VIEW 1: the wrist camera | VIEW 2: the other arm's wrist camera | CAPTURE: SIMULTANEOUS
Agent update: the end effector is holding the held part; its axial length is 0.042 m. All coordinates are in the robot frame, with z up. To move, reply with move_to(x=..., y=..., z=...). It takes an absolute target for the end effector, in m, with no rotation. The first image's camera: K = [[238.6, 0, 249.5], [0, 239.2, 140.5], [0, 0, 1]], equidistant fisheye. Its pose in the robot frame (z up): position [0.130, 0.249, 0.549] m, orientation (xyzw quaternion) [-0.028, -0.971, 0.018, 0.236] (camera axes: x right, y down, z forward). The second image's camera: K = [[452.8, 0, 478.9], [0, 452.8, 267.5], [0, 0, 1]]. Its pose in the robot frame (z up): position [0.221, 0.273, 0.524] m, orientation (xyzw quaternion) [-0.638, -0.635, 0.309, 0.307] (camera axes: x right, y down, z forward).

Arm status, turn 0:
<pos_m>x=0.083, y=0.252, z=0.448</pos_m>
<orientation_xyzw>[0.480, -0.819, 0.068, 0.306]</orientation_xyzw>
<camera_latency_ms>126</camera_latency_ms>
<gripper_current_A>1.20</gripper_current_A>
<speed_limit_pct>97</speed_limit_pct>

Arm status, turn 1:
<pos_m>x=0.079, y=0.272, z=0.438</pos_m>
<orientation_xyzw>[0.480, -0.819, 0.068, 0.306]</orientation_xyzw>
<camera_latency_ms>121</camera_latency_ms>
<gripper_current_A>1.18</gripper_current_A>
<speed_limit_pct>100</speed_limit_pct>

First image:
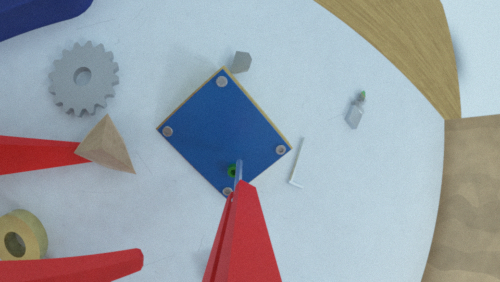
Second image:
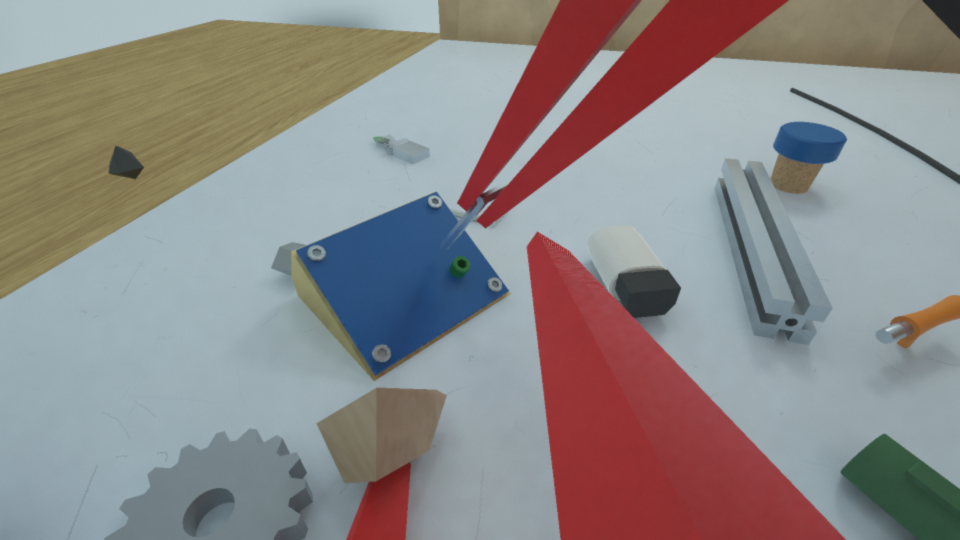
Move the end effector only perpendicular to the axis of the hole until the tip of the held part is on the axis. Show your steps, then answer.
Now at x=0.079, y=0.272, z=0.438
Move by x=0.003, y=0.009, z=-0.005
x: 0.079 + 0.003 = 0.082
y: 0.272 + 0.009 = 0.281
z: 0.438 - 0.005 = 0.433
Answer: move_to(x=0.082, y=0.281, z=0.433)

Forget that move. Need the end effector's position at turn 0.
x=0.083, y=0.252, z=0.448

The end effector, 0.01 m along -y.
move_to(x=0.079, y=0.262, z=0.438)
